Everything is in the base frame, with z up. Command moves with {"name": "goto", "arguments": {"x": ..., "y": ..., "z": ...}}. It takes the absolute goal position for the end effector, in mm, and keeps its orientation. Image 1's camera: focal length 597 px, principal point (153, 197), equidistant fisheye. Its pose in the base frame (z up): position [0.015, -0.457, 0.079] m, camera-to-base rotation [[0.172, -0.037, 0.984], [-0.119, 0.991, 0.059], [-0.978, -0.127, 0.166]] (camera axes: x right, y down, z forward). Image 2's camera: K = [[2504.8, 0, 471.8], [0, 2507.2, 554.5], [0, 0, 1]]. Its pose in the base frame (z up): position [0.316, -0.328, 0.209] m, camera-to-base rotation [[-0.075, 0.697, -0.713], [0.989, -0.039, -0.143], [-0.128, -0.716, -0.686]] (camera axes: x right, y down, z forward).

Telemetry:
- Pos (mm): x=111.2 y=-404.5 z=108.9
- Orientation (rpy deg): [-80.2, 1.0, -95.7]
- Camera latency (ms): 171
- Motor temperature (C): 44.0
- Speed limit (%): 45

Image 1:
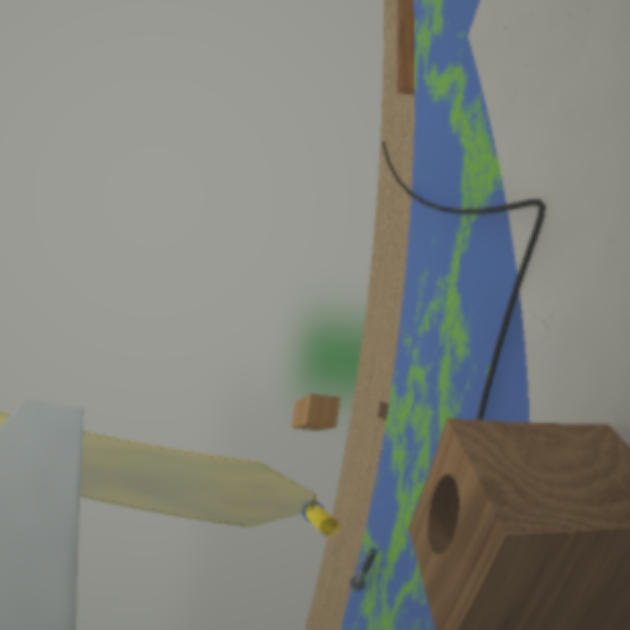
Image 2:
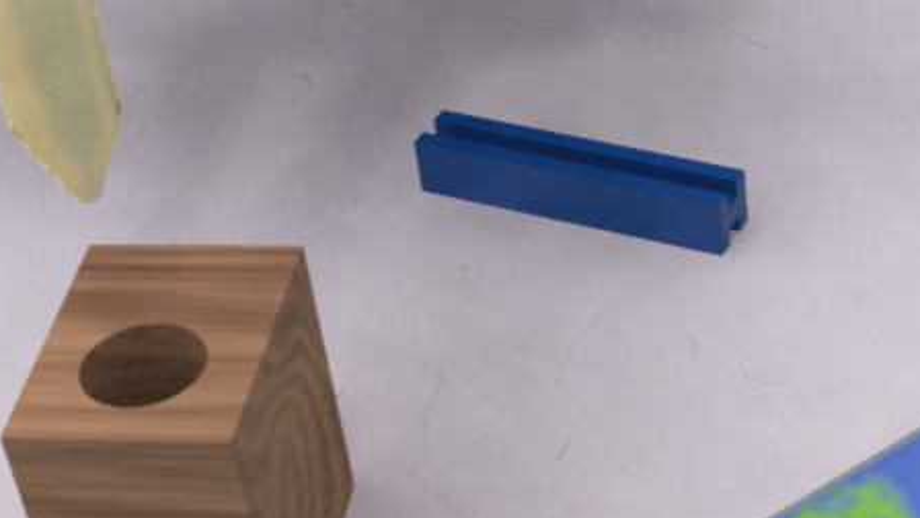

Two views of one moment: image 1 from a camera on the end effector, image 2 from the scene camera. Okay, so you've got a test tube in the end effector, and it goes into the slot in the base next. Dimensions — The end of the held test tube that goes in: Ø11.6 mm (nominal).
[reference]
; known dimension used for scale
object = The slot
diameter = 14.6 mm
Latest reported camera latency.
171 ms
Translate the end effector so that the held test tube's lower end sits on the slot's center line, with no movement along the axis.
{"name": "goto", "arguments": {"x": 110.6, "y": -404.0, "z": 108.9}}
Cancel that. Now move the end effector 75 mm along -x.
{"name": "goto", "arguments": {"x": 36.2, "y": -404.5, "z": 108.9}}
